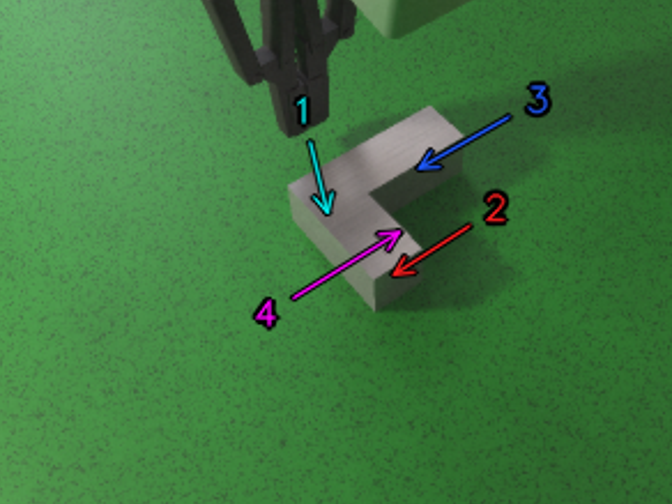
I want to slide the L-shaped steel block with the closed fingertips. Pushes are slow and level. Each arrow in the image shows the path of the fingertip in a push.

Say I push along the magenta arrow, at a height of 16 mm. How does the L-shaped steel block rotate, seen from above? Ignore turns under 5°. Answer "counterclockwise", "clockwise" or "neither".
counterclockwise
